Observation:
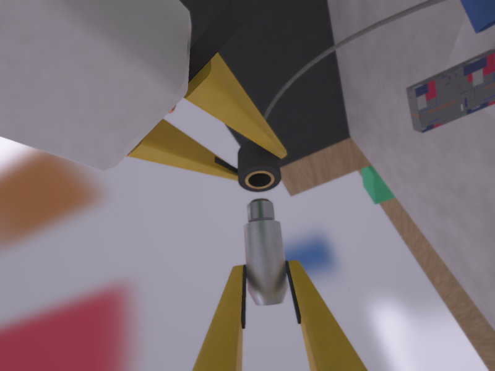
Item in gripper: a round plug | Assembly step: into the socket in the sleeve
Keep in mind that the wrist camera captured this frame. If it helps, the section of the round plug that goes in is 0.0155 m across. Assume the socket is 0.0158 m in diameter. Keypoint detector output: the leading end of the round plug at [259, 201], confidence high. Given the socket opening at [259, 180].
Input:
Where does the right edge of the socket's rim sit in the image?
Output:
[271, 179]

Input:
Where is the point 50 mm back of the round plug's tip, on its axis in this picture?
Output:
[268, 296]

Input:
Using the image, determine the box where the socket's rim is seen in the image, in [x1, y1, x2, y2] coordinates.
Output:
[248, 172, 271, 186]

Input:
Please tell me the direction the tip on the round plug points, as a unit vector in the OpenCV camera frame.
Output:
[-0.08, -0.92, 0.39]

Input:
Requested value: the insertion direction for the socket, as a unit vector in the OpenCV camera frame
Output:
[-0.06, -0.81, 0.59]

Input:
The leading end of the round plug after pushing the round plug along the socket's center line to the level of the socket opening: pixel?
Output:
[257, 172]

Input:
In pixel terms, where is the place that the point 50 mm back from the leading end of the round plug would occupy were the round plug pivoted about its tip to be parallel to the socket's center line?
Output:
[267, 295]

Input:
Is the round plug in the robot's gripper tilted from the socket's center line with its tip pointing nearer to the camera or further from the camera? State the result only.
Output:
Nearer

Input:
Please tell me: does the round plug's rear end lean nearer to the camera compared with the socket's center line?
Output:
No

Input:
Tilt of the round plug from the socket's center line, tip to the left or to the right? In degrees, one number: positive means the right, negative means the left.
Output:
0

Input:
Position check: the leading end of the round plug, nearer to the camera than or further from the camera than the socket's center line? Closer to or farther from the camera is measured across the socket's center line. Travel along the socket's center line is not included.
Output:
Nearer

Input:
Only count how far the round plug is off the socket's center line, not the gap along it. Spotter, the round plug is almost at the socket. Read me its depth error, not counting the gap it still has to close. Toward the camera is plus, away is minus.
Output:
+9 mm

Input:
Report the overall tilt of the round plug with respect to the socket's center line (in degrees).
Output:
13°
